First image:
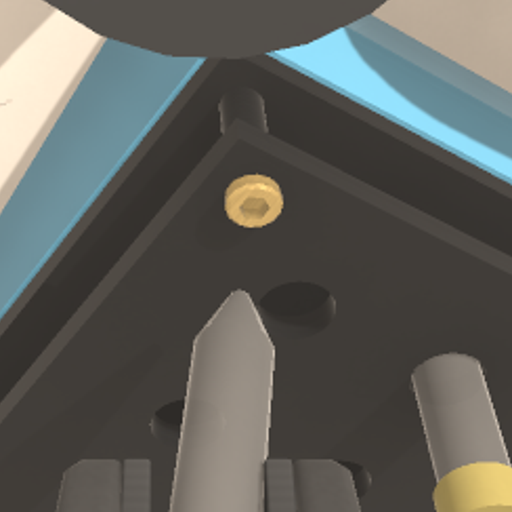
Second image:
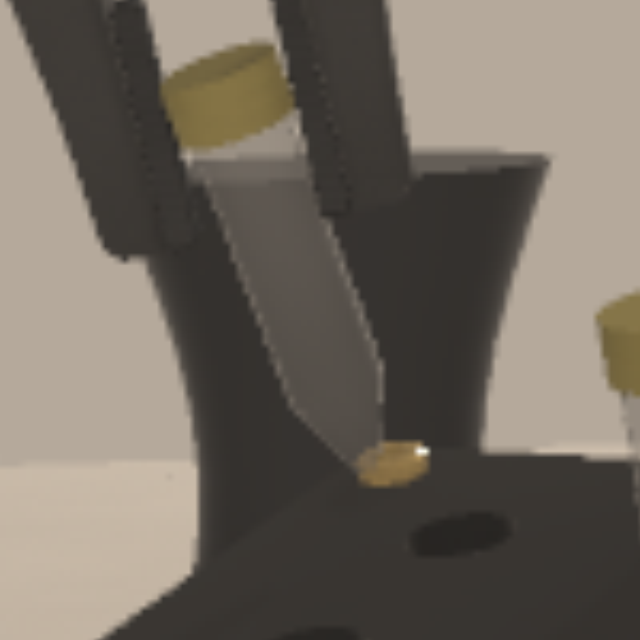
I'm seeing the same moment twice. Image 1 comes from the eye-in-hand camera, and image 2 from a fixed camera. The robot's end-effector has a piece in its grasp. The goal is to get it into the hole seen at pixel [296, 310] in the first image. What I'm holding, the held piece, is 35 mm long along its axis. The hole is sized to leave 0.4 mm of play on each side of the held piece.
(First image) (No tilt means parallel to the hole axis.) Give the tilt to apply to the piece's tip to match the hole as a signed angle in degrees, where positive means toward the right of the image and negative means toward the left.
-8.9°

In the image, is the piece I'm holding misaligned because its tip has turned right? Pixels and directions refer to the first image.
Yes

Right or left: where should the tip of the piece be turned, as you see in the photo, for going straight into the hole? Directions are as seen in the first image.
left

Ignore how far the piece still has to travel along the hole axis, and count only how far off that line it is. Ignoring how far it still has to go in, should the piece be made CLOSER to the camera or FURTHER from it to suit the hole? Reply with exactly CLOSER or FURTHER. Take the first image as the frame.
FURTHER

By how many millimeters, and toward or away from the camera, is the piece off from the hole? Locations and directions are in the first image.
7.7 mm toward the camera.

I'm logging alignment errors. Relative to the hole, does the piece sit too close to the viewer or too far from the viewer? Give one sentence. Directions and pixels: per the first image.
It sits too close to the viewer.

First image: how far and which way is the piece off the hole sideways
5.8 mm left
